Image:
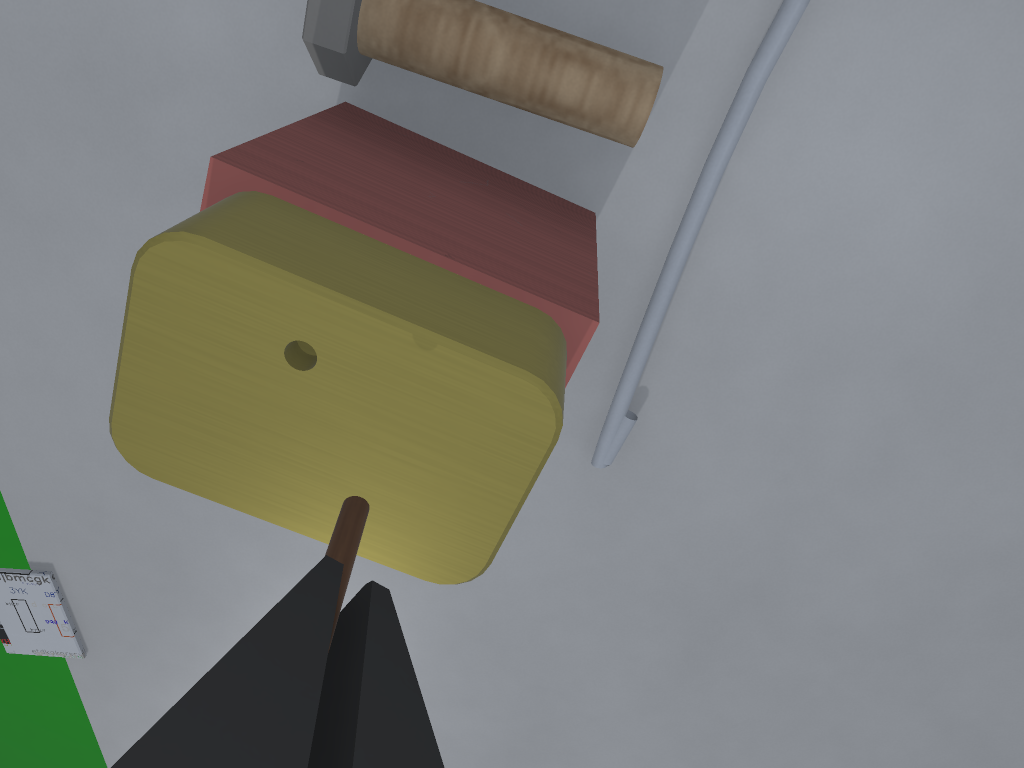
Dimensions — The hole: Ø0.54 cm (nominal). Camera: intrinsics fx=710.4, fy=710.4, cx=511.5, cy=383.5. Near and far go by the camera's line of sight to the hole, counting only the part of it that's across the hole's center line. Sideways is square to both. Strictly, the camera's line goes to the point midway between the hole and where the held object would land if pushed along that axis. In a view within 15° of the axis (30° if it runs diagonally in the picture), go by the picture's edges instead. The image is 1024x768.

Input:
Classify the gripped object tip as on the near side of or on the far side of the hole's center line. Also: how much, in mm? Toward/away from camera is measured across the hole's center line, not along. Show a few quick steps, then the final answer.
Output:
Tip at (356, 506), hole at (300, 355)
Gap along the axis ≈ 11.9 mm
Pushed straight in, it lands at (375, 463)
Its miss has a component of 56.5 px to the far side
Scale that way ≈ 4.95 px/mm
Offset = 56.5 / 4.95 = 11.4 mm
So: far side, 11.4 mm
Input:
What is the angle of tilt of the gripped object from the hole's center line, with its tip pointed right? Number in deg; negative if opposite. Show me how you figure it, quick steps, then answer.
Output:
Tip at (356, 506)
10 mm back along its center line: (342, 549)
If it were straight, that would be at (336, 549)
The difference has a component of 5.3 px right
At about 6.89 px/mm, that's 5.3 / 6.89 = 0.8 mm
Its rear end leans asin(0.8 / 10) = 5° that way, so its tip points left
So: -5
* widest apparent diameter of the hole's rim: 35 px
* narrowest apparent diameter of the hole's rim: 28 px
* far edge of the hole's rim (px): (293, 368)
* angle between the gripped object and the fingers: 1 degree
